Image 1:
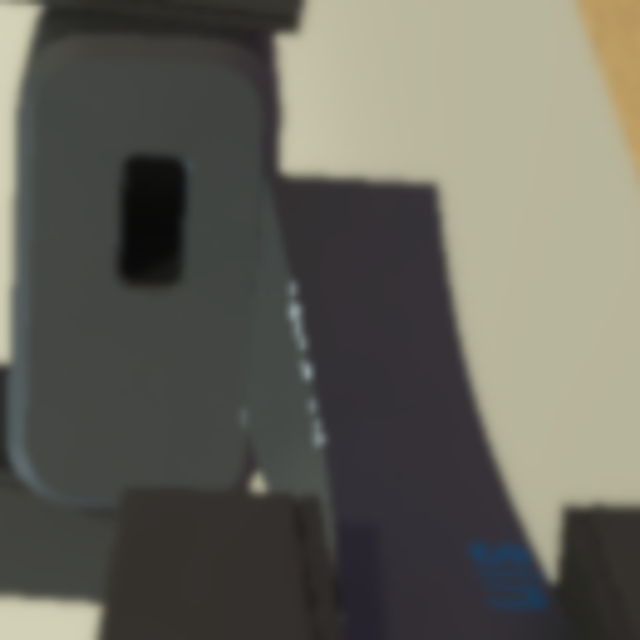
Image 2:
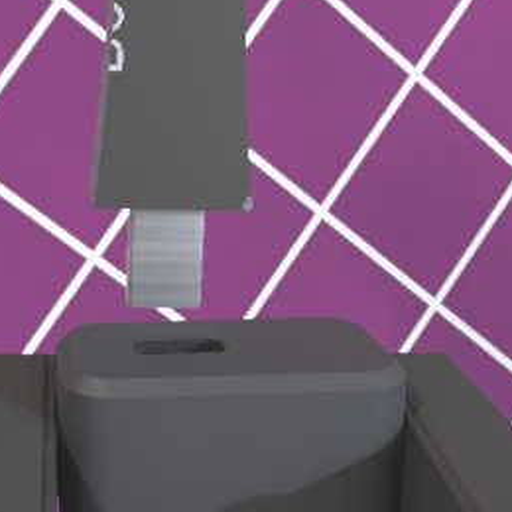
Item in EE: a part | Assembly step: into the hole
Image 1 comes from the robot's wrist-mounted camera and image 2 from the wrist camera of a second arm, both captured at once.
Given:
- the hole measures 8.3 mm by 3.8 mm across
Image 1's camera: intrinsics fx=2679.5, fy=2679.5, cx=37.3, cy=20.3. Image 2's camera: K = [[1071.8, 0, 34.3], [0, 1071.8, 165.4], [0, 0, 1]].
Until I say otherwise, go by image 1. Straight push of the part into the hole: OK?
Not yet. Swing the part's tail end 2 degrees left and 2 degrees to the near side, pivoting on its tip. Move the part 10.4 mm left and 0.7 mm to the near side. Then slide it straight in.
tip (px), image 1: [324, 232]
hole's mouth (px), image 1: [154, 223]
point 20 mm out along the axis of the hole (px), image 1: [146, 344]
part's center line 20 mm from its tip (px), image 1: [353, 369]
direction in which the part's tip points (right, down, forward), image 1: [0.03, -0.29, 0.96]
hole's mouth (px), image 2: [179, 344]
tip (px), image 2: [162, 303]
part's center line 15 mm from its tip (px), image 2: [168, 160]
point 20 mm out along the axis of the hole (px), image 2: [182, 134]
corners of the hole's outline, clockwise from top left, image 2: [132, 338], [219, 335], [227, 350], [137, 353]
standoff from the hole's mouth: 0.3 mm
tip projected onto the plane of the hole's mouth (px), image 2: [162, 306]
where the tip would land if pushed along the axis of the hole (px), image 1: [324, 231]

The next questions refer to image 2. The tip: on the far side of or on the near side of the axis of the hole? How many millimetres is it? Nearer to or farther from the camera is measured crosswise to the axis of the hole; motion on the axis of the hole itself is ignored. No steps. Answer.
10.3 mm to the far side

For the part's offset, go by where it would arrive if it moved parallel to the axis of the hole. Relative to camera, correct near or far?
Near
